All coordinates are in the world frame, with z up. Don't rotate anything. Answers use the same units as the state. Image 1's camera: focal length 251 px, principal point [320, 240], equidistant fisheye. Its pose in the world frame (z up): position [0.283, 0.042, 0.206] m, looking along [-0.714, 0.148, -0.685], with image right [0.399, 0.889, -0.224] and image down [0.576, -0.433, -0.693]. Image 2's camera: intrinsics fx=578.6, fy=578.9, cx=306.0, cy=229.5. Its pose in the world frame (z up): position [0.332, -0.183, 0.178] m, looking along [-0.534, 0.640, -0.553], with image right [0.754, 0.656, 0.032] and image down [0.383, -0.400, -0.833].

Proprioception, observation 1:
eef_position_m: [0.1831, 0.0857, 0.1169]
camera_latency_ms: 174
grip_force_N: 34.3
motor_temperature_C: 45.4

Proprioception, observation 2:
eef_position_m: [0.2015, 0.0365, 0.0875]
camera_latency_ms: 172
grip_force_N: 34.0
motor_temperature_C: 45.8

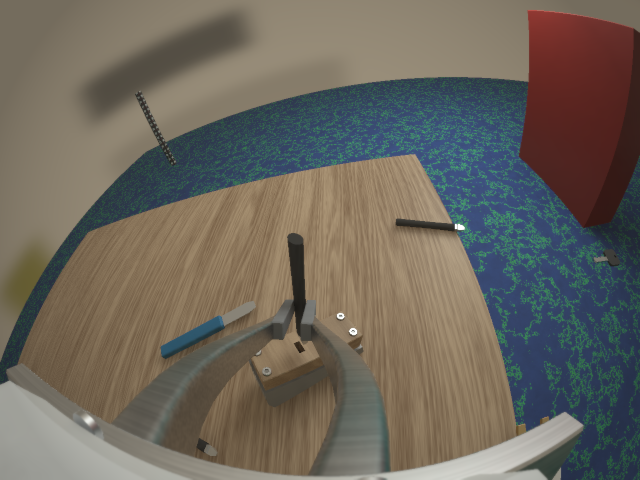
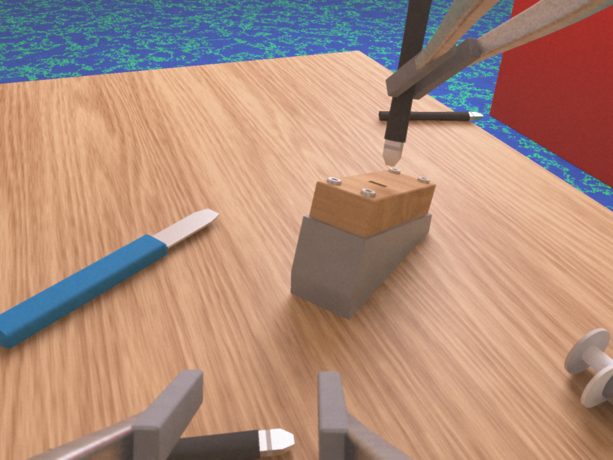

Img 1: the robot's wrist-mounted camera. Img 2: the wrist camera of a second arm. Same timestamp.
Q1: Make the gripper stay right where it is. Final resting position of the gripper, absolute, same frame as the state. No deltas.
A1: [0.2015, 0.0365, 0.0875]
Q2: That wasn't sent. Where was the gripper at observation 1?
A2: [0.1831, 0.0857, 0.1169]
